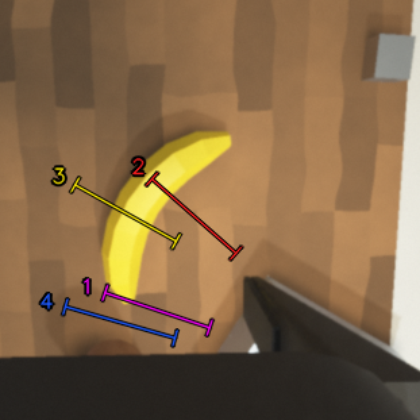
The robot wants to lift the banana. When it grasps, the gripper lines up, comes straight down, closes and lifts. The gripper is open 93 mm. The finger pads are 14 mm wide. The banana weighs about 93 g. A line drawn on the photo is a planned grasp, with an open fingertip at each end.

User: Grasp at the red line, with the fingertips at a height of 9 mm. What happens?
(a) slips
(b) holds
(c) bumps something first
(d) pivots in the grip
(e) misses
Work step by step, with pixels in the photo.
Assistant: Open fingertips: [151, 179] and [235, 253]
Way in: a finger hits the banana at [143, 188].
Answer: c
